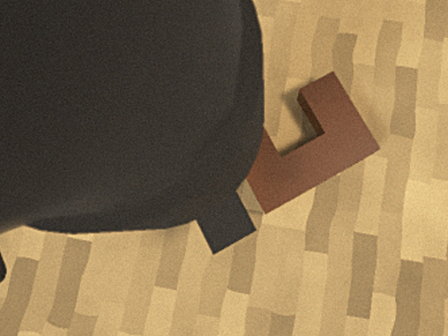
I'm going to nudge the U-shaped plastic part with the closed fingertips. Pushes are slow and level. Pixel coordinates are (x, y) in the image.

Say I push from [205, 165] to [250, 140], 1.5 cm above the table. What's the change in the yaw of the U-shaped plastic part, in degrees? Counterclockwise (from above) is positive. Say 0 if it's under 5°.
-10
